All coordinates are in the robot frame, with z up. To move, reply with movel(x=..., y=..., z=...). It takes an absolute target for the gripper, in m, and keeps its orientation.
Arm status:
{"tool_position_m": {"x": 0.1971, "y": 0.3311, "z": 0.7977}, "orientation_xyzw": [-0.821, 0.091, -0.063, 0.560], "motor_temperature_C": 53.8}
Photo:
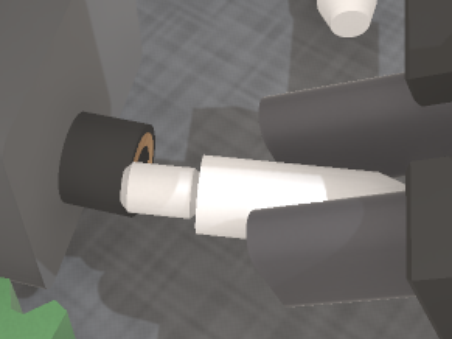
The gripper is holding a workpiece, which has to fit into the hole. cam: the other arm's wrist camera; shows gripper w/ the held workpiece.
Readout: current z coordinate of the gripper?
0.7977 m
